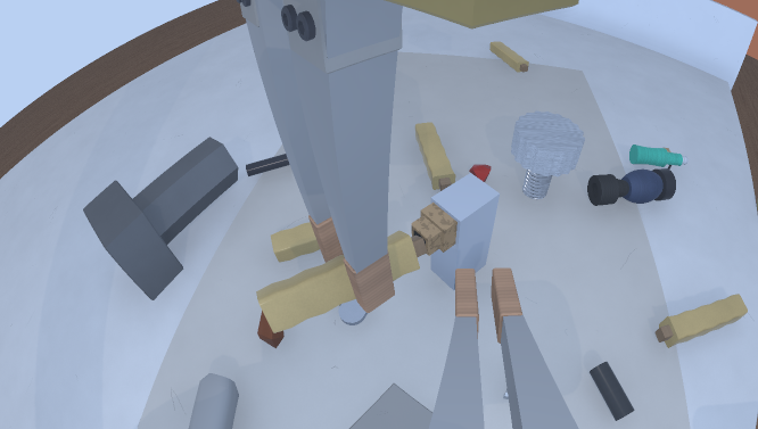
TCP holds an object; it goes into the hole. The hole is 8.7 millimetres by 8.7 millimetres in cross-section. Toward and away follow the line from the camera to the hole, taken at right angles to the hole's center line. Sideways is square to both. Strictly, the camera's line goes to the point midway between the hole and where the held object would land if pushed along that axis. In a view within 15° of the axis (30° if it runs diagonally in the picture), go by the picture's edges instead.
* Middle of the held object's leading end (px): (421, 243)
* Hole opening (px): (419, 240)
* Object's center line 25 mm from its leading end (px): (372, 266)
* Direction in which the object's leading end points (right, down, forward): [0.80, -0.31, 0.51]
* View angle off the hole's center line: 67.5 degrees
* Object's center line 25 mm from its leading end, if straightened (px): (377, 273)
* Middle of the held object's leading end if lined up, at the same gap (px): (416, 242)
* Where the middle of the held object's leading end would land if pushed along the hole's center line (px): (424, 241)
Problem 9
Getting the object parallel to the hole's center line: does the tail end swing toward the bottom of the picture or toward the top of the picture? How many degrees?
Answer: 8.8 degrees down
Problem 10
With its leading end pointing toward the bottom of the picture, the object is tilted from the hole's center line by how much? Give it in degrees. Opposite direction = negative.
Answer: 8.8
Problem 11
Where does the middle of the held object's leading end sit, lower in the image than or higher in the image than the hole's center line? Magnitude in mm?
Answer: 1.9 mm lower
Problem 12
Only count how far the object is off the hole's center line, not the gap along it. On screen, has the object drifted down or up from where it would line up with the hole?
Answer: Down
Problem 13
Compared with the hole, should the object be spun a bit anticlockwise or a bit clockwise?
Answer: clockwise
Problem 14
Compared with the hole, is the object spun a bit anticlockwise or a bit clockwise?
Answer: anticlockwise
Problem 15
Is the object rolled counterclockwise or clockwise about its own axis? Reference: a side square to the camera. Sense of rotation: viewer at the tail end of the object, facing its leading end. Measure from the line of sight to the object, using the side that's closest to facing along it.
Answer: Clockwise
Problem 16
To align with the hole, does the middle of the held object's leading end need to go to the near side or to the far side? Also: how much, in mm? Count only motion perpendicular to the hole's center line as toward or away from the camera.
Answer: 4.1 mm to the far side
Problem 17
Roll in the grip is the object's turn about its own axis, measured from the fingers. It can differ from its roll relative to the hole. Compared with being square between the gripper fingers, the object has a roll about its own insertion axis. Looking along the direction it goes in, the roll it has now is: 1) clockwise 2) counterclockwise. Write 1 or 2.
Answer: 2
